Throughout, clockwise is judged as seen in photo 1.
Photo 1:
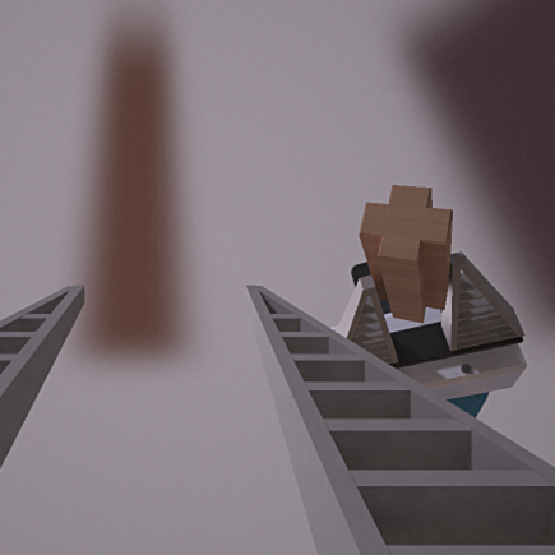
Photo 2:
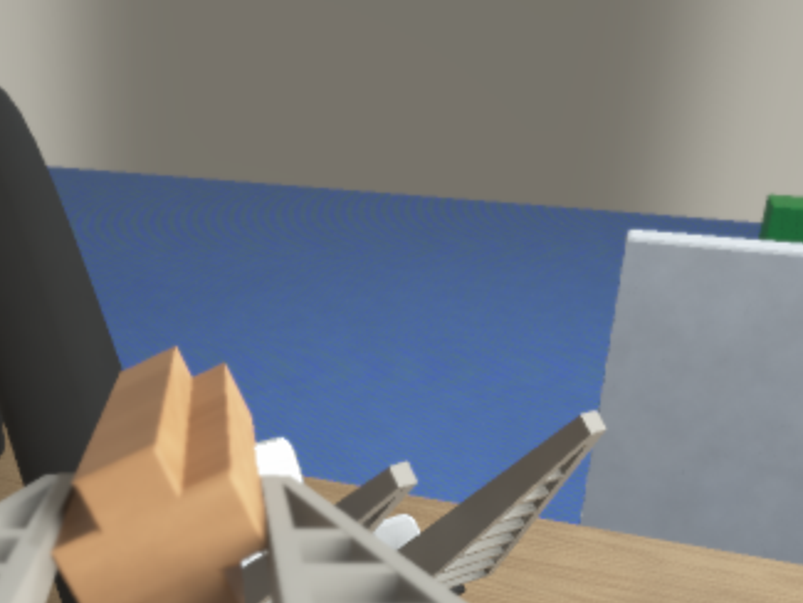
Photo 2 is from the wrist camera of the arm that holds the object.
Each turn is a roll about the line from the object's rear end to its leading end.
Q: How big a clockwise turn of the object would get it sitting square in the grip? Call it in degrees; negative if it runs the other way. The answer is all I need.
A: -26

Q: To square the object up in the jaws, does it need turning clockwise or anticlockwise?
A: anticlockwise
